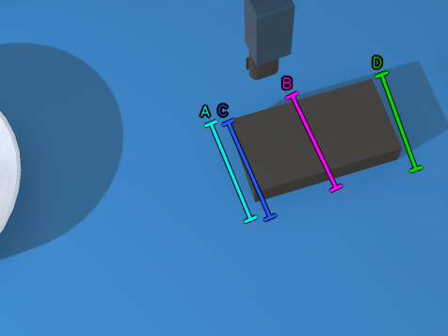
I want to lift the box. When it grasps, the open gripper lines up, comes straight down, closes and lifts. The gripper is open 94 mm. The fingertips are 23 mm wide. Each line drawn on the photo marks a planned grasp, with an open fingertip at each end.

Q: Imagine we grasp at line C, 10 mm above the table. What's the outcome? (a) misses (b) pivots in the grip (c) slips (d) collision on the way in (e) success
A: e
